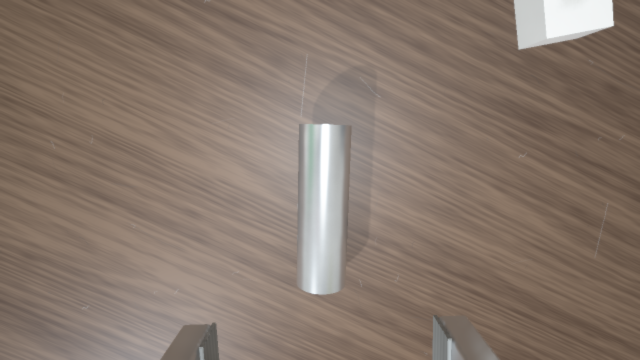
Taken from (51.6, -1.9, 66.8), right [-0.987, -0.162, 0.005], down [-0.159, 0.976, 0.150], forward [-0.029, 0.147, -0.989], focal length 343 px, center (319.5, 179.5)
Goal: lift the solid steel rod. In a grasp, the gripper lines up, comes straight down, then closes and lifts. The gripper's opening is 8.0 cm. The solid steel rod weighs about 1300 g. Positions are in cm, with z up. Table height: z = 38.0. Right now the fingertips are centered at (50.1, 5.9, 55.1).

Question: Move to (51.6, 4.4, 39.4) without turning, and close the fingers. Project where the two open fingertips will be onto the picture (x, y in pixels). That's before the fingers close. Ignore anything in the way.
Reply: (256, 206) and (354, 203)

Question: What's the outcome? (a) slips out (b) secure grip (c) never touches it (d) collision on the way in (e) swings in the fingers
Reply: b
